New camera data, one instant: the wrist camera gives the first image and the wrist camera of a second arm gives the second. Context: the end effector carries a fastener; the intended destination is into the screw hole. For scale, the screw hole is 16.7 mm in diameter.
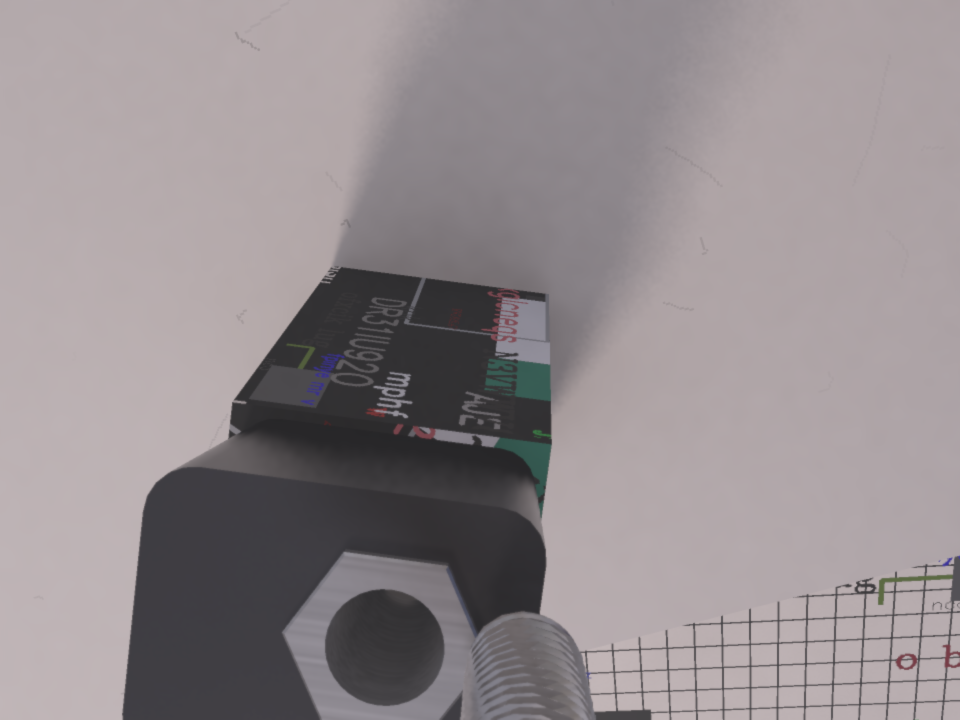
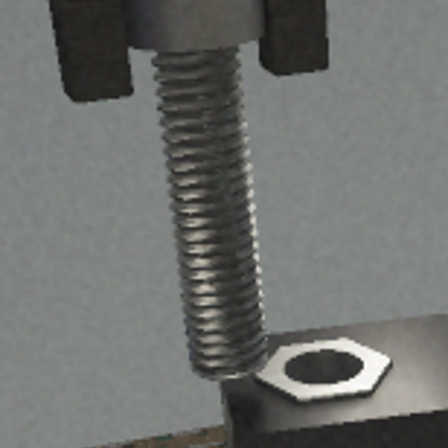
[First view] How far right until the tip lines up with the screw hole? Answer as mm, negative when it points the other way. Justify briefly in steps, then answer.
Tip at [524, 666], screw hole at [384, 647]
Gap along the axis ≈ 3.7 mm
Pushed straight in, it lands at [523, 655]
Its miss has a component of 139.0 px right
Scale that way ≈ 7.23 px/mm
Offset = 139.0 / 7.23 = 19.2 mm
So: -19.2
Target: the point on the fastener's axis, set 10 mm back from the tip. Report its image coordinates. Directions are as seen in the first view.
[526, 700]
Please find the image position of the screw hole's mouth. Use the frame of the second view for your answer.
[323, 366]
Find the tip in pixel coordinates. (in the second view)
[229, 365]
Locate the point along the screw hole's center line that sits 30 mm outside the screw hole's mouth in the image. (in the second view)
[314, 225]
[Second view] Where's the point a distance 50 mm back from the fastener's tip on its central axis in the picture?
[201, 110]
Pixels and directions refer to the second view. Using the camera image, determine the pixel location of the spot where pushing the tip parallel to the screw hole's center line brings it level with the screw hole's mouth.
[231, 381]
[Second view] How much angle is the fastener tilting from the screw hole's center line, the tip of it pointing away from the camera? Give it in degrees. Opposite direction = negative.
0
